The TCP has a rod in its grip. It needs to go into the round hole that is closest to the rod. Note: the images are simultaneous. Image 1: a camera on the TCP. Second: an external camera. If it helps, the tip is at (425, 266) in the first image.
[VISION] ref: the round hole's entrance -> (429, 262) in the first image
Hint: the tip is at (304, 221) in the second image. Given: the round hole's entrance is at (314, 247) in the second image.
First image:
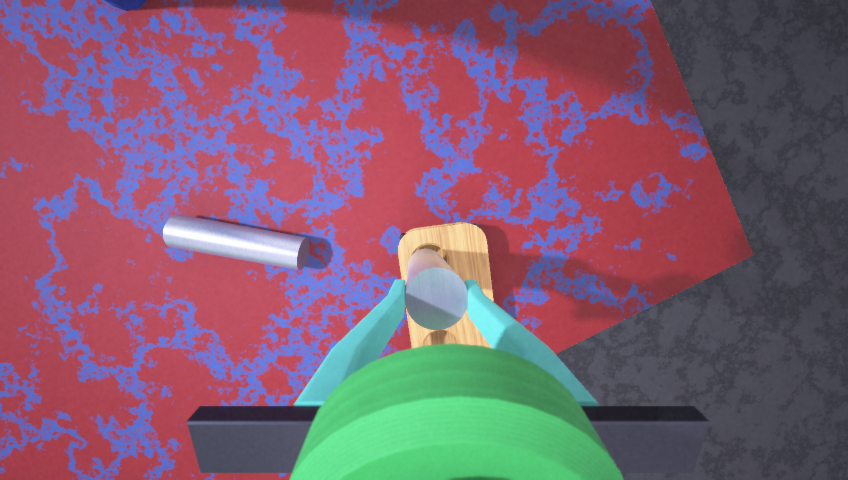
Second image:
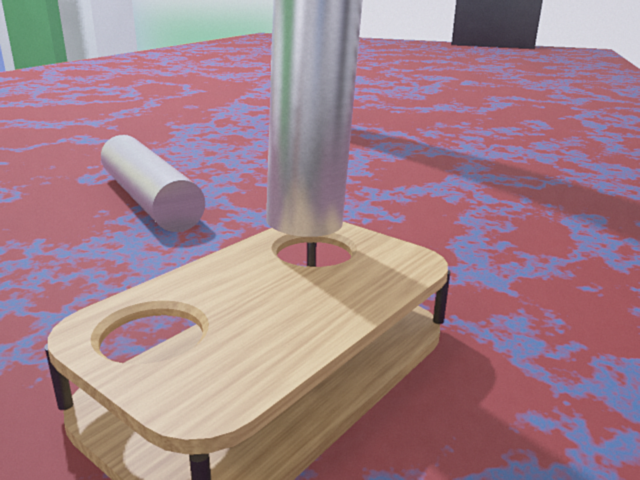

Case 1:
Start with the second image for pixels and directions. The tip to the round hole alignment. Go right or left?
Right

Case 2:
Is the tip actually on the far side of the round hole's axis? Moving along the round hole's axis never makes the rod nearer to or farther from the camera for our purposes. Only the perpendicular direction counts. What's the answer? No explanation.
Yes

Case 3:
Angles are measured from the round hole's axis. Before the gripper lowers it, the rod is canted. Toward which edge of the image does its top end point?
Right

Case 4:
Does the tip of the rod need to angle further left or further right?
Further right

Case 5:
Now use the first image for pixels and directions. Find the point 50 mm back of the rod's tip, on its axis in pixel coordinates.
(429, 276)

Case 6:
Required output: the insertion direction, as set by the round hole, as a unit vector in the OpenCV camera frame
[-0.02, -0.11, 0.99]

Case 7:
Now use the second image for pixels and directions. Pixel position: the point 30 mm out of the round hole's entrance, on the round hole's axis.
(315, 179)

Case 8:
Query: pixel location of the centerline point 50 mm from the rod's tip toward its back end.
(311, 99)

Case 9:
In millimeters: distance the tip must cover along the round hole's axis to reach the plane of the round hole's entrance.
11 mm

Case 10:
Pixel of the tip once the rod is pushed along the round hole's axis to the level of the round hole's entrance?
(304, 245)

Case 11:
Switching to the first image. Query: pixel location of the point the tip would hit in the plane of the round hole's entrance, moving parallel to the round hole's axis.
(425, 264)
